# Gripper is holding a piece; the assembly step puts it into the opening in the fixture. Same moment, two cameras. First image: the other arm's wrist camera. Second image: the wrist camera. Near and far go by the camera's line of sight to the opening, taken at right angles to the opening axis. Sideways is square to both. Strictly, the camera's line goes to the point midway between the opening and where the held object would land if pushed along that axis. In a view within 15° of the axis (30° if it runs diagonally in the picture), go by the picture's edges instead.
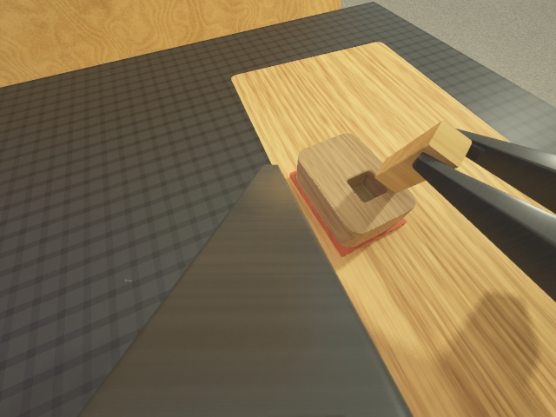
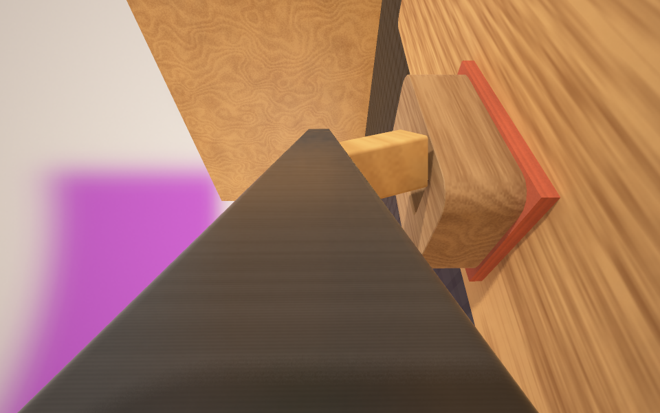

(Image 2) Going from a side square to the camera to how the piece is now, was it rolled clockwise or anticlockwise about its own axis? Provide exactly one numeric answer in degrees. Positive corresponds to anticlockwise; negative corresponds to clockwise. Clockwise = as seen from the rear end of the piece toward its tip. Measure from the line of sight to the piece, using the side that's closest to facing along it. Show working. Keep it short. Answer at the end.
Across its tip, its midline runs from (412, 132) to (413, 180)
Square to the camera, that would run from (407, 132) to (417, 181)
So it's rolled about 19° clockwise
=> -19
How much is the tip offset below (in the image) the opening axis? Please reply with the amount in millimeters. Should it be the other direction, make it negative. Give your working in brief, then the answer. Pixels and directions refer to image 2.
Tip at (412, 157), opening at (415, 180)
Gap along the axis ≈ 5.8 mm
Pushed straight in, it lands at (426, 157)
Its miss has a component of 23.0 px toward the top of the picture
Scale that way ≈ 2.23 px/mm
Offset = 23.0 / 2.23 = 10.3 mm
=> -10.3
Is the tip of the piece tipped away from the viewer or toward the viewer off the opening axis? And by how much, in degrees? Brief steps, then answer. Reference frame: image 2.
If it were straight, the piece would be seen about 74° from end-on
It's seen about 59° from end-on
Its rear end leans 74 - 59 = 15° toward the viewer, so its tip points away from the viewer
=> away, 15°
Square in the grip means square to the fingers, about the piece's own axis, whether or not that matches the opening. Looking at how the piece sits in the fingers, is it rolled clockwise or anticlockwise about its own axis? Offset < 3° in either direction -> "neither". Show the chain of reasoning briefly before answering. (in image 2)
Across its tip, its midline runs from (412, 132) to (413, 180)
Square in the fingers, that would run from (415, 133) to (410, 179)
So it's rolled about 12° anticlockwise
=> anticlockwise
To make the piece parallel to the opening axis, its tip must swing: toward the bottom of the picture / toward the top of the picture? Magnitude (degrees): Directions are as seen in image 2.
down, 12°
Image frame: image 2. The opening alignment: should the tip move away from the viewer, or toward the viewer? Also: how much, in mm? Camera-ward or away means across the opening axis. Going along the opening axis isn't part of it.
away, 15.1 mm
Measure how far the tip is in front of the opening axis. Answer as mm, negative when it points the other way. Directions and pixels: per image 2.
15.1
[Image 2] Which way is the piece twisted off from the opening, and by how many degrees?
Counterclockwise, 29°
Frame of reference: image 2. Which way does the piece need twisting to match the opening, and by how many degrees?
Clockwise, 29°
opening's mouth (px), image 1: (367, 185)
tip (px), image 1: (391, 175)
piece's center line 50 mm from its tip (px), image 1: (450, 143)
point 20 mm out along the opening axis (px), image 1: (376, 169)
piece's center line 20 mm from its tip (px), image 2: (370, 167)
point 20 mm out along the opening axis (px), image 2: (373, 180)
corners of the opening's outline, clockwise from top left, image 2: (416, 144), (426, 181), (414, 215), (405, 179)
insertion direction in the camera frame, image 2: [1.00, -0.01, 0.01]
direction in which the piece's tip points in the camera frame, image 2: [0.94, -0.24, 0.25]
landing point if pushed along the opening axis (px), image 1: (388, 180)
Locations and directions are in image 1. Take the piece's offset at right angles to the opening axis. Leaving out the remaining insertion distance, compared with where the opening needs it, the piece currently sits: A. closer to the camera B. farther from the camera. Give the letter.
B
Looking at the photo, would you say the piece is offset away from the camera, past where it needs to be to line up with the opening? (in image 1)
Yes
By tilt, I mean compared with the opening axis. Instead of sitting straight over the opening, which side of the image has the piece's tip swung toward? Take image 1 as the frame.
Left
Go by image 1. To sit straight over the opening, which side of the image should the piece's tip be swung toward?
Right
